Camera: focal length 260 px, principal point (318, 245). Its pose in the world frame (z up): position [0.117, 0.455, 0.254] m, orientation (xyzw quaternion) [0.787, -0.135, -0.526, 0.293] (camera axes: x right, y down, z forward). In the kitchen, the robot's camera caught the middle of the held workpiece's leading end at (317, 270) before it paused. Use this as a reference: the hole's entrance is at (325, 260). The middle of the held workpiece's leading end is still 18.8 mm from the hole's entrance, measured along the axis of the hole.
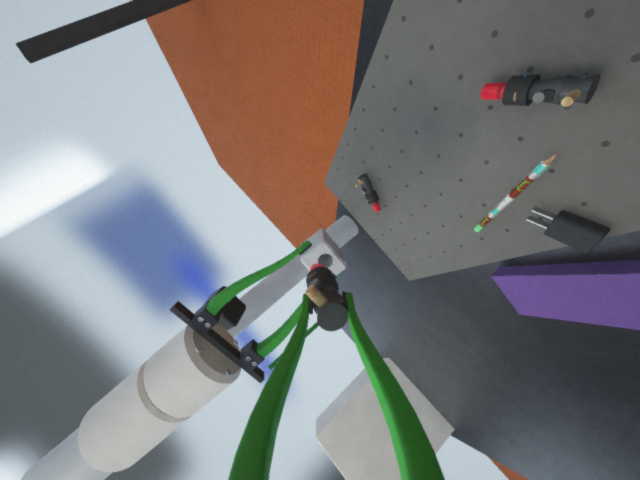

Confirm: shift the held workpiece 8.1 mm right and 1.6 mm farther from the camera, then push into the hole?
Not yet. Tilt the held workpiece's rear end 5.1 deg left and 3.6 deg farther from the camera, pivoting on its leading end. Then make that move, and push it straight in.
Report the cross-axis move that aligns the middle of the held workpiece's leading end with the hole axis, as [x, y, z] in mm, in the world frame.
[2.9, -4.8, -6.1]
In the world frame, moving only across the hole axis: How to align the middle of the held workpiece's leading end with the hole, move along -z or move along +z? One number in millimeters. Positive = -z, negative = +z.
6.1
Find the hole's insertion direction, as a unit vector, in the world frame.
[-0.90, 0.00, -0.43]
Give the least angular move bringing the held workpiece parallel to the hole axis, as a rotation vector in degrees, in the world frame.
[1, -6, -1]
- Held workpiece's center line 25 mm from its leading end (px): (321, 283)
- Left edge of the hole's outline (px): (318, 261)
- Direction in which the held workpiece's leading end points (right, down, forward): [-0.13, -0.27, 0.95]
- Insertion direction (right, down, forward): [-0.05, -0.35, 0.94]
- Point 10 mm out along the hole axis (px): (326, 265)
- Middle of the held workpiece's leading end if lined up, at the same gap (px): (327, 270)
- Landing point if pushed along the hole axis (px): (316, 260)
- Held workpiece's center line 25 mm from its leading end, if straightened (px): (318, 285)
